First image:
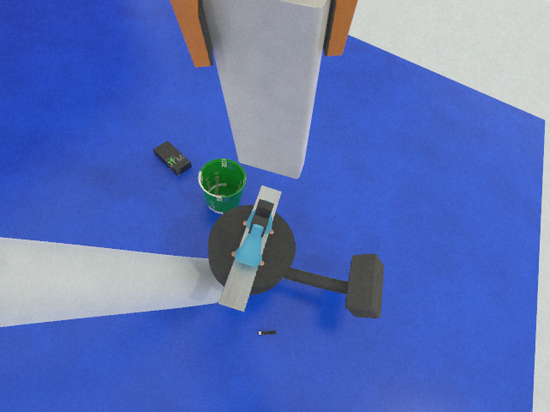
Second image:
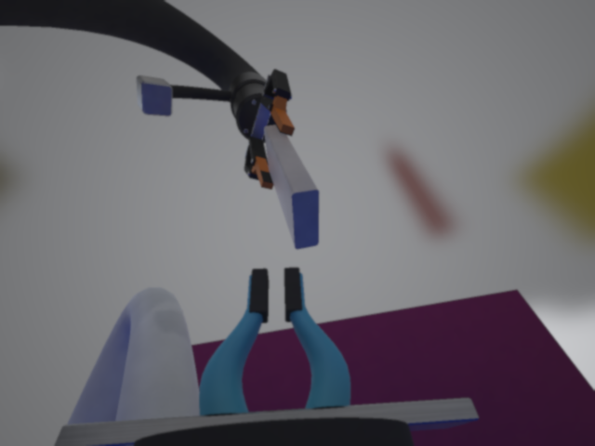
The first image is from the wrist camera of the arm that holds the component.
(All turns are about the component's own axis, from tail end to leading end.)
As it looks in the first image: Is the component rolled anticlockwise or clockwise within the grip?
clockwise
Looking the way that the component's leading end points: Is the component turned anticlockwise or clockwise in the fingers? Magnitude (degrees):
clockwise, 24°
